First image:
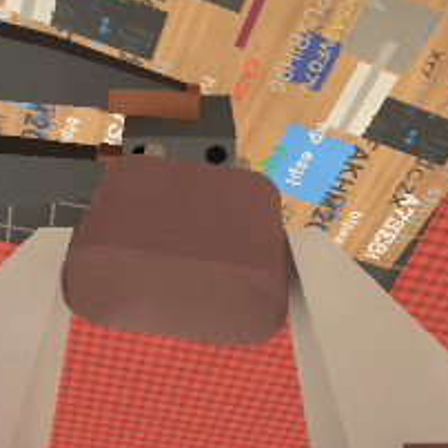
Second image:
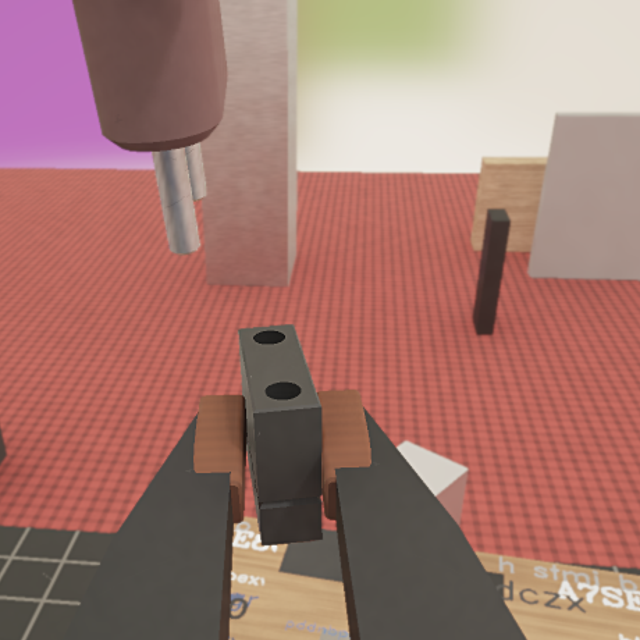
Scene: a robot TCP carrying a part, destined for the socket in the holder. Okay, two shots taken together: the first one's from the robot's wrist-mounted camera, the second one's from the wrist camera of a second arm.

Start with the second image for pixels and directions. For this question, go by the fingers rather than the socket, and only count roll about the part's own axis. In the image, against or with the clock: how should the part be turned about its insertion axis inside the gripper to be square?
against the clock
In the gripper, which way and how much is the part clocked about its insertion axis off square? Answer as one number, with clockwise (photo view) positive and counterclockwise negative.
6°
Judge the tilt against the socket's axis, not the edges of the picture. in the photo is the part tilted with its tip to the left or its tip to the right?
right
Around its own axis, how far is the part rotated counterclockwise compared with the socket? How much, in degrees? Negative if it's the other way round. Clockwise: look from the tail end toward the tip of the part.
-6
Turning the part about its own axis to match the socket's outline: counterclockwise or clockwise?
Counterclockwise
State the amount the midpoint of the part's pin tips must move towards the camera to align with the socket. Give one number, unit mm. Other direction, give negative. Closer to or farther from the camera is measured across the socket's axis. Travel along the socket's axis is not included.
3.5
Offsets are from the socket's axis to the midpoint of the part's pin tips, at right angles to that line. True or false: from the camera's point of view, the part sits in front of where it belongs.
False
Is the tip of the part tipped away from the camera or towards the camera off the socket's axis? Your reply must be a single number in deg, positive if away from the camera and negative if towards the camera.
6
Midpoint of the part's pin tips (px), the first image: (197, 158)
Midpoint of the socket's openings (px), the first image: (179, 155)
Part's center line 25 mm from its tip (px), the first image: (187, 216)
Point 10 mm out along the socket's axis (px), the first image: (179, 174)
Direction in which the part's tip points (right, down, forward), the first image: [0.10, -0.52, 0.85]
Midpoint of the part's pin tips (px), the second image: (190, 222)
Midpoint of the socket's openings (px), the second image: (275, 362)
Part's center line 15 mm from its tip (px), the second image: (173, 120)
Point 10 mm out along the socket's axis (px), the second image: (273, 305)
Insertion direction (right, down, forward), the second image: [0.04, 0.85, 0.53]
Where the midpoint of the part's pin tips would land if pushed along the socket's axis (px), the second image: (203, 357)
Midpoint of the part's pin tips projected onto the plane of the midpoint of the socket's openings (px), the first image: (195, 112)
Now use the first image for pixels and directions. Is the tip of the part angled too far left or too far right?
Too far right
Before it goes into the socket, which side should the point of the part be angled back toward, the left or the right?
It should be angled back toward the left.
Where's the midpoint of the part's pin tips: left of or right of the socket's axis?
Right
